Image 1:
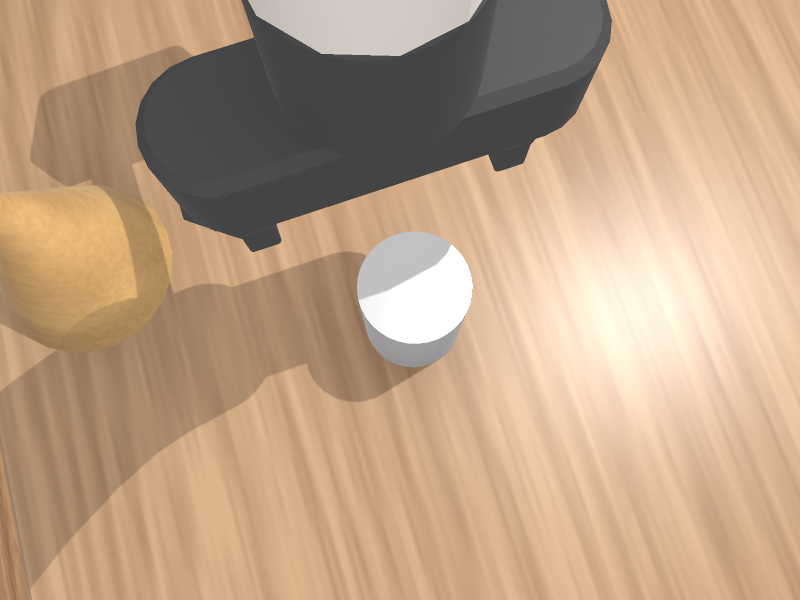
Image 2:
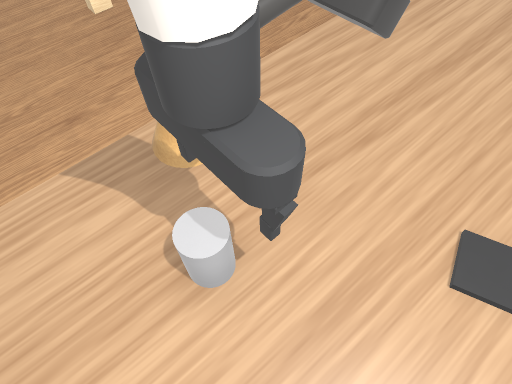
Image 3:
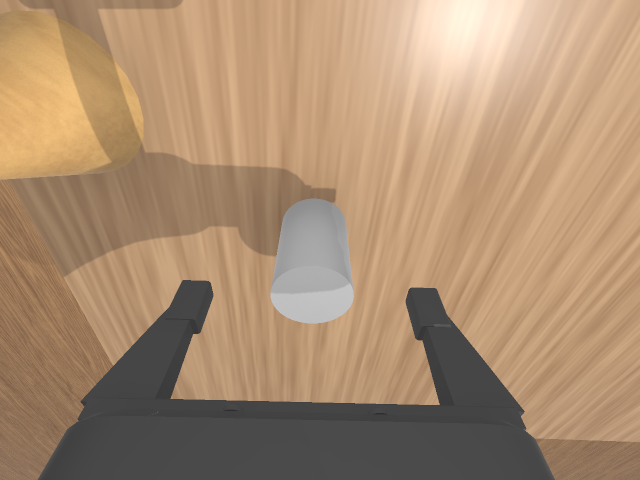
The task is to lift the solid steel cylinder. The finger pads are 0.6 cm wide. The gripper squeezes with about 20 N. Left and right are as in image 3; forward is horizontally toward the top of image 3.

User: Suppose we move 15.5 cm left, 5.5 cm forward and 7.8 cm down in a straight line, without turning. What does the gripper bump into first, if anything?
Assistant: The cone
